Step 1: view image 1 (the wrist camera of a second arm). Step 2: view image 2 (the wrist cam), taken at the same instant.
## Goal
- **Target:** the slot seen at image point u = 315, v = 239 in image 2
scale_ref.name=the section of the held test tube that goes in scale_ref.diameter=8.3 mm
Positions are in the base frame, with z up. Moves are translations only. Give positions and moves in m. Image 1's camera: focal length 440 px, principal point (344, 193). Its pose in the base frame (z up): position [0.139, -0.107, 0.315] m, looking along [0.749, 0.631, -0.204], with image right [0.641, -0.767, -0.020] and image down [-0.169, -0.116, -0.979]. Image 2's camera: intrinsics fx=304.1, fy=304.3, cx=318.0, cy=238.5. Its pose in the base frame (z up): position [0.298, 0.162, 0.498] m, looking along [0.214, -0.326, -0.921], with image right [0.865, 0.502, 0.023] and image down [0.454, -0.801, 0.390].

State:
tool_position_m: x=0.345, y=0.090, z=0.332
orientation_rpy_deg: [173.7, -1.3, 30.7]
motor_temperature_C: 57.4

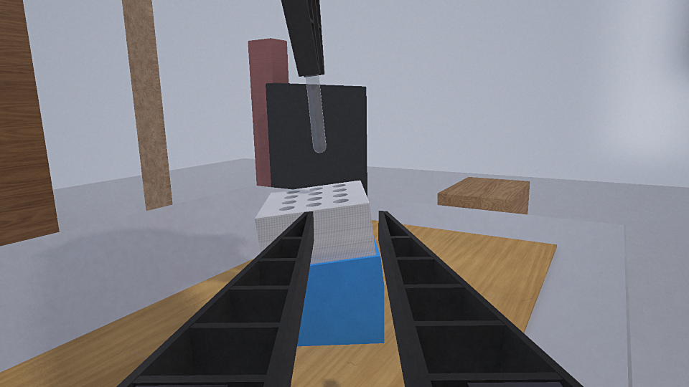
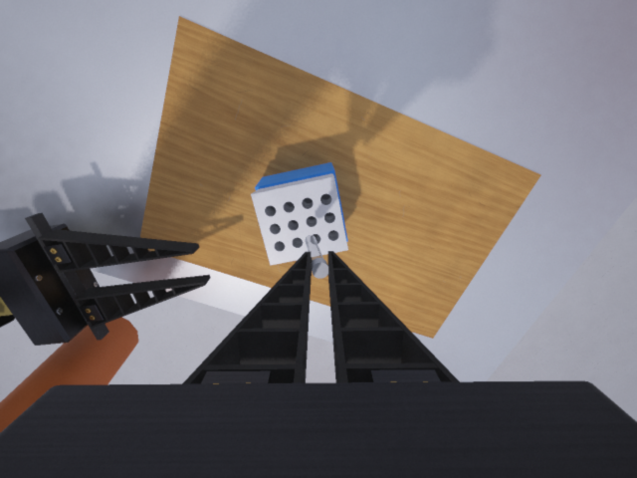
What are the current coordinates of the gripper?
x=0.345, y=0.090, z=0.332

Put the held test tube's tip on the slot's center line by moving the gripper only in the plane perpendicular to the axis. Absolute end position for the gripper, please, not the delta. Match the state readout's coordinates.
x=0.352, y=0.085, z=0.333

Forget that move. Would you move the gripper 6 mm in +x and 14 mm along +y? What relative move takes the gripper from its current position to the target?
x=0.006, y=0.014, z=0.000

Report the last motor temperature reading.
57.4 C
